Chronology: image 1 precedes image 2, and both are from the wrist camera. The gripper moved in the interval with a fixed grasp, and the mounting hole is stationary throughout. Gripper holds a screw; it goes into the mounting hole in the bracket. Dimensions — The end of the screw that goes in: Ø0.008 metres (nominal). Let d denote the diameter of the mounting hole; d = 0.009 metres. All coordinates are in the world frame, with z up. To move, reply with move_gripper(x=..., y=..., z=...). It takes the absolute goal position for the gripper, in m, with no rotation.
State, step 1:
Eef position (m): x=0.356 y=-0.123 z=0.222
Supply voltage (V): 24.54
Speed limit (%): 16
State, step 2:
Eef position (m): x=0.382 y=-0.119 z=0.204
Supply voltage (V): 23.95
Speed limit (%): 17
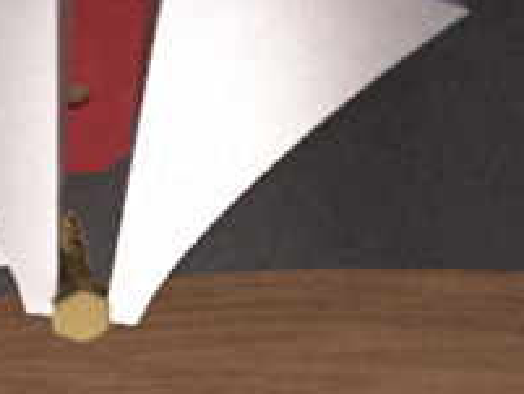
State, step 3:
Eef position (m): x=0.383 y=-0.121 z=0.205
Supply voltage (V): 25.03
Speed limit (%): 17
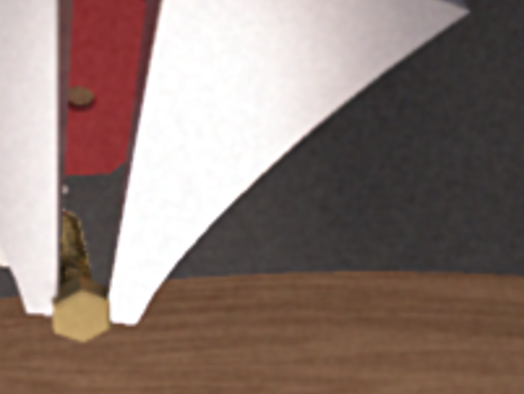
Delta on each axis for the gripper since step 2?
x=0.001 y=-0.002 z=0.001
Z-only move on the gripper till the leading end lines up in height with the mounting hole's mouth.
move_gripper(x=0.383, y=-0.121, z=0.154)
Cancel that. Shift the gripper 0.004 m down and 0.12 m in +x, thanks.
move_gripper(x=0.503, y=-0.121, z=0.201)
